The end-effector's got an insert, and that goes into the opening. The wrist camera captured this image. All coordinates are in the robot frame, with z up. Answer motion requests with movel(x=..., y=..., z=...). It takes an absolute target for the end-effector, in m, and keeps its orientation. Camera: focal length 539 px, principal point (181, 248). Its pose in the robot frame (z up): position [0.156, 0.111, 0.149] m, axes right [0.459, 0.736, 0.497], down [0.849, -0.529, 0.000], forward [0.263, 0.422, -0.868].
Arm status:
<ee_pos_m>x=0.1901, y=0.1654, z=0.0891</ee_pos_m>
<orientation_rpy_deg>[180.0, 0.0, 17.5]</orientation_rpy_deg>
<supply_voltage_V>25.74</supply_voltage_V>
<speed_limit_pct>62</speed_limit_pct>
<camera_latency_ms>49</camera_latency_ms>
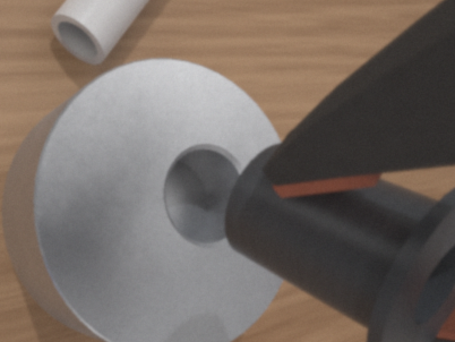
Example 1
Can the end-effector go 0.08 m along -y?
movel(x=0.1901, y=0.0854, z=0.0891)
